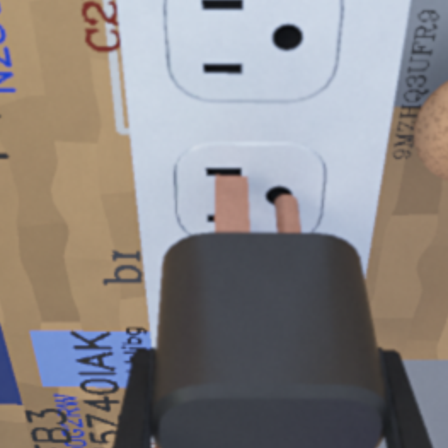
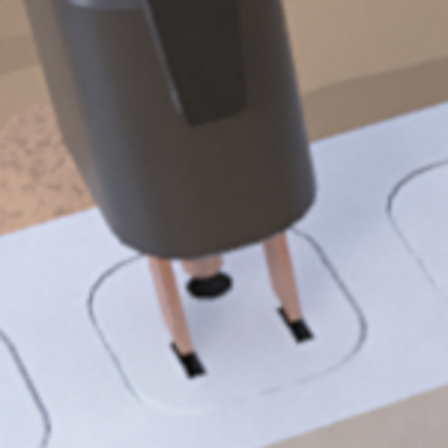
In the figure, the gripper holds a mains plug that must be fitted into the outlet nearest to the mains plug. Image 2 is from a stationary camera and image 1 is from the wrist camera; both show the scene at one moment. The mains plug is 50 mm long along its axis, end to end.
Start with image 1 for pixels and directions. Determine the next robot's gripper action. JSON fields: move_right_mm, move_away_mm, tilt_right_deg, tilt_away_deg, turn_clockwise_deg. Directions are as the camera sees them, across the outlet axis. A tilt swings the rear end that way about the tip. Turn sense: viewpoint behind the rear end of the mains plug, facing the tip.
{"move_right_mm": -1.4, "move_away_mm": 0.0, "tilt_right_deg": -1, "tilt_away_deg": 0, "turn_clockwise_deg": -1}
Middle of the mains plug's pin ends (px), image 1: (256, 201)
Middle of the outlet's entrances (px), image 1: (249, 195)
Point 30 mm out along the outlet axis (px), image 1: (252, 317)
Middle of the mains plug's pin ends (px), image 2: (219, 296)
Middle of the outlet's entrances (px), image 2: (226, 314)
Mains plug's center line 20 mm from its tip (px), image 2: (185, 150)
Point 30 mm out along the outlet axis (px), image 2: (175, 93)
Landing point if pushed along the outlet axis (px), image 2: (222, 307)
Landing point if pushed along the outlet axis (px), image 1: (256, 195)
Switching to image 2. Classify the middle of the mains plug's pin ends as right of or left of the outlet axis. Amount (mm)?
0 mm
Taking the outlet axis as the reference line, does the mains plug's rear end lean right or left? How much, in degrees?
0.0°
